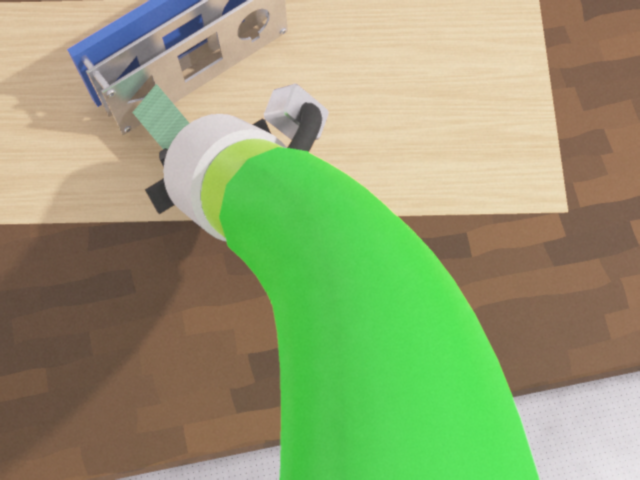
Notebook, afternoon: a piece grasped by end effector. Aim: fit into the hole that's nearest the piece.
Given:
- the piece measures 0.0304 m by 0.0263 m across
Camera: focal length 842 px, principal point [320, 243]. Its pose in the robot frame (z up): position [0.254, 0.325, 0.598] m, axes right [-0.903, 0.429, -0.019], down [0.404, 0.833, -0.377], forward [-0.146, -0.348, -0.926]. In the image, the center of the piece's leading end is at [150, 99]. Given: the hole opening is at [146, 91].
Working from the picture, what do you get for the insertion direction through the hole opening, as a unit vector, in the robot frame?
[0.20, -0.98, 0.00]
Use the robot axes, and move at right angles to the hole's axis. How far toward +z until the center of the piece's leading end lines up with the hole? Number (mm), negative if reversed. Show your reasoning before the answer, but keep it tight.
Move to the right ≈ 0.9 mm, along [-0.97, -0.20, 0.17]
Move further from the camera ≈ -2.9 mm, along [-0.17, -0.03, -0.99]
z: 0.9 × 0.17 + -2.9 × -0.99 = 3.0 mm
Answer: +3.0
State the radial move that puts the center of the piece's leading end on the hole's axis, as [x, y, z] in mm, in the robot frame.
[-0.4, -0.1, 3.0]
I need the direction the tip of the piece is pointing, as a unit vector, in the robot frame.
[0.24, -0.97, 0.08]
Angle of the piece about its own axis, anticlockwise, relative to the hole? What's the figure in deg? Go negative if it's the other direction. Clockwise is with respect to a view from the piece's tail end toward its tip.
+2
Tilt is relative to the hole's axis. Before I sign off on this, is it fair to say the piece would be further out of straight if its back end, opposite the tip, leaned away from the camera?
Yes
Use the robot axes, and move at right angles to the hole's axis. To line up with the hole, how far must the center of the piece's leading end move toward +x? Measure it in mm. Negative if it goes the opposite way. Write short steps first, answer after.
Move to the right ≈ 0.9 mm, along [-0.97, -0.20, 0.17]
Move further from the camera ≈ -2.9 mm, along [-0.17, -0.03, -0.99]
x: 0.9 × -0.97 + -2.9 × -0.17 = -0.4 mm
Answer: -0.4
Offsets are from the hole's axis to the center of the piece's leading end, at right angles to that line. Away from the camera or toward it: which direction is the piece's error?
Away from the camera.
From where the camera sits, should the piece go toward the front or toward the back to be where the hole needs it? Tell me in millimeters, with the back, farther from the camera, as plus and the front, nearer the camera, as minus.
-2.9 mm
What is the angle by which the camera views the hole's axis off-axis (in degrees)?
57
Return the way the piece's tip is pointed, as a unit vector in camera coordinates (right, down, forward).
[-0.63, -0.74, 0.23]
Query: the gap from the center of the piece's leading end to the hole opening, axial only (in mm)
6.3
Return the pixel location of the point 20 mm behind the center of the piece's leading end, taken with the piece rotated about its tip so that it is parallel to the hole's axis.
[165, 117]
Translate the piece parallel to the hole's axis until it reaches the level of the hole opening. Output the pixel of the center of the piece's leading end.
[146, 93]
